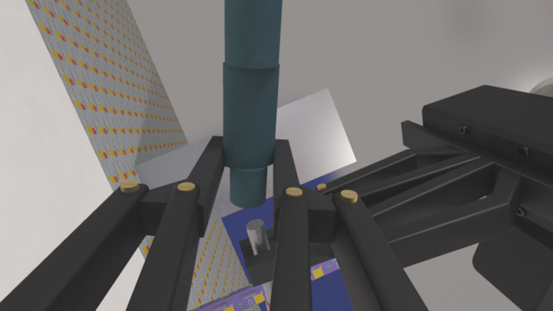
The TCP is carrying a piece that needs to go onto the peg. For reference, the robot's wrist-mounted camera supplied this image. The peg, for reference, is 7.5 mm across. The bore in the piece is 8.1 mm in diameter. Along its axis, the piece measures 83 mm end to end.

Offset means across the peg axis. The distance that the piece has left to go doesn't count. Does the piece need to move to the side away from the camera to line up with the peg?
No
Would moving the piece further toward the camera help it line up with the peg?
Yes
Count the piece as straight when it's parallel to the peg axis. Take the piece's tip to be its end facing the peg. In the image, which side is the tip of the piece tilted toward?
Left
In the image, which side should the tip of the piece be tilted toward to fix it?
Right
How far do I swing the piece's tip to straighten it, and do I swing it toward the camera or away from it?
4°, toward the camera
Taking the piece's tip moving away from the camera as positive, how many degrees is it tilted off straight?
4°
